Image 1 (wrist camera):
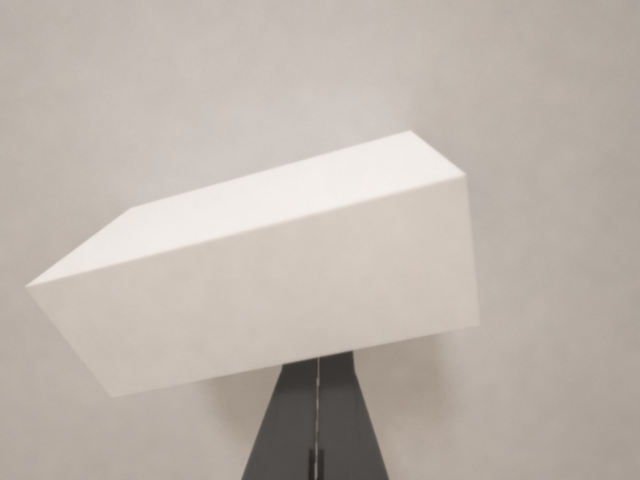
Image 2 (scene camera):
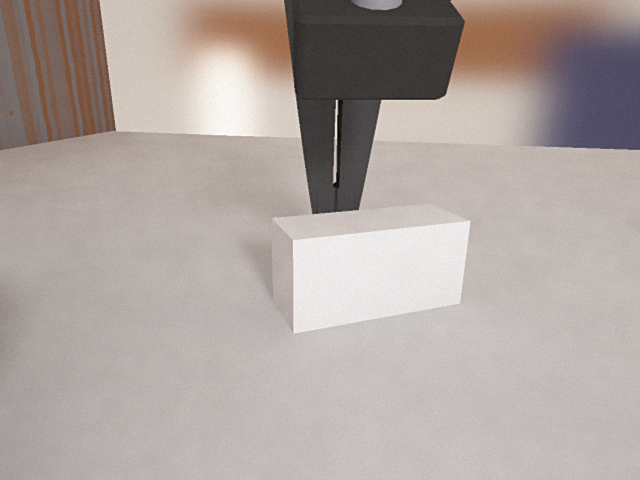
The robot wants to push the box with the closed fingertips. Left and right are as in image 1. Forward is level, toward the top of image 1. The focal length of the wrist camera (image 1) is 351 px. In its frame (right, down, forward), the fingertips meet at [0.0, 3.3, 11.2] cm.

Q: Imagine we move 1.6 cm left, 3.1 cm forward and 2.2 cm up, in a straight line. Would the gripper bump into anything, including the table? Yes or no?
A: Yes

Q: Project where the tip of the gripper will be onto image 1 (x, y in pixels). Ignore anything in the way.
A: [244, 308]

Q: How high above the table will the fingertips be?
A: 2.9 cm
